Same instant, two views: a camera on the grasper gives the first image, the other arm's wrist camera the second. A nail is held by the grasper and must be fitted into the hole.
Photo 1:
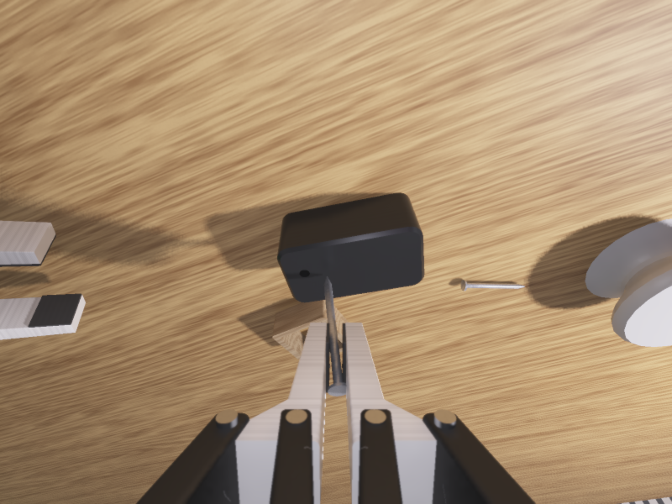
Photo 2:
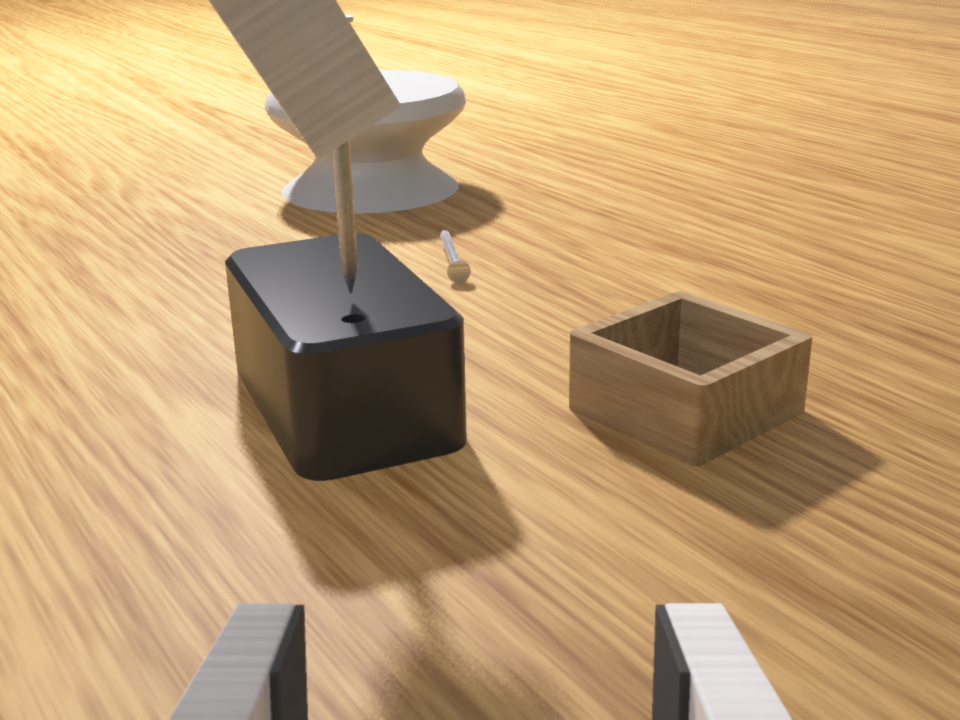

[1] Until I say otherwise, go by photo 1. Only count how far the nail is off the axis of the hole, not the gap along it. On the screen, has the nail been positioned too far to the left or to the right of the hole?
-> It has been positioned too far to the right.
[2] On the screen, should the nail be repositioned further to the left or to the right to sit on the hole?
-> It should be repositioned further to the left.
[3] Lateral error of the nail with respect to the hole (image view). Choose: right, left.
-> Right
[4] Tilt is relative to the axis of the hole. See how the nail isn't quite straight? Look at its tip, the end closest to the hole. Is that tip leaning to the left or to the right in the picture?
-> Left
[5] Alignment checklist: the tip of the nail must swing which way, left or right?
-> right
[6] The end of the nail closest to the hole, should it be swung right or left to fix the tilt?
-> It should be swung right.
